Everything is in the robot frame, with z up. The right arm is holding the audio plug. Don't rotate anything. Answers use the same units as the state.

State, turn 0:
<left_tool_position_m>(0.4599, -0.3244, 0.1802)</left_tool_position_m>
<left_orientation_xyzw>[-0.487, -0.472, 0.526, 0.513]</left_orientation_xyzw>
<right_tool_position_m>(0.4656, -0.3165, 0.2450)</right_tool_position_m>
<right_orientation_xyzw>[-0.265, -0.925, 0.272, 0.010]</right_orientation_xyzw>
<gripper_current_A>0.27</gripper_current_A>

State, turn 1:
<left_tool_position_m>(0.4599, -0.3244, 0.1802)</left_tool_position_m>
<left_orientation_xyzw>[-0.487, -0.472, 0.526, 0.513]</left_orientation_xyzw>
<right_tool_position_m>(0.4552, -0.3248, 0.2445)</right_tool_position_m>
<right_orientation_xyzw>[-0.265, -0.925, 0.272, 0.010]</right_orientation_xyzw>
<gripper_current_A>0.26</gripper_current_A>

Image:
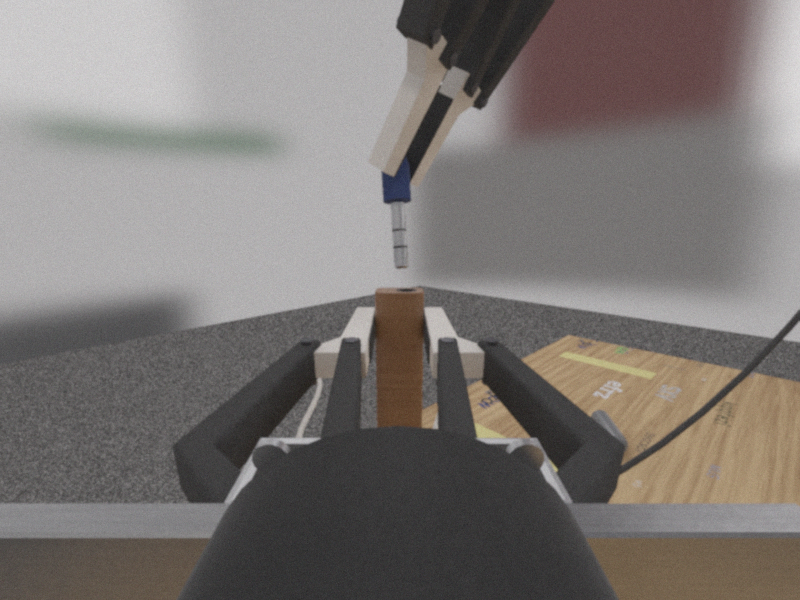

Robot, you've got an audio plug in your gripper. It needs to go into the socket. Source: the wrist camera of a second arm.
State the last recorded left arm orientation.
[-0.487, -0.472, 0.526, 0.513]
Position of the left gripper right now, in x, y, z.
(0.4599, -0.3244, 0.1802)
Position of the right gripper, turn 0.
(0.4656, -0.3165, 0.2450)
